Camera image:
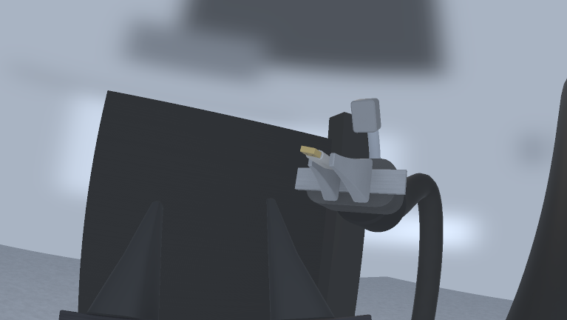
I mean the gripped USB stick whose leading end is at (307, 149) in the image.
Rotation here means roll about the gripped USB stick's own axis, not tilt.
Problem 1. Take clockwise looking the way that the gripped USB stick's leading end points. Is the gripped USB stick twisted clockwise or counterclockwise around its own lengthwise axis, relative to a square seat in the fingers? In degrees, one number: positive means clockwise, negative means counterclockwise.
-10
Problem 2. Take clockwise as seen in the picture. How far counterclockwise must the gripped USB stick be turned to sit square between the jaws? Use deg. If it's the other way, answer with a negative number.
10
